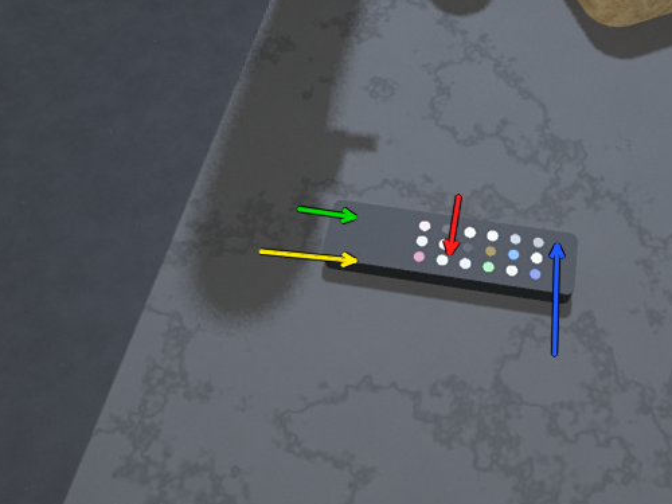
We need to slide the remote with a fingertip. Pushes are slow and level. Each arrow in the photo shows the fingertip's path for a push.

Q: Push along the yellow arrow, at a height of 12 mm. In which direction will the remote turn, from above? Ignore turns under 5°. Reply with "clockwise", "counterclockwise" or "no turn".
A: no turn
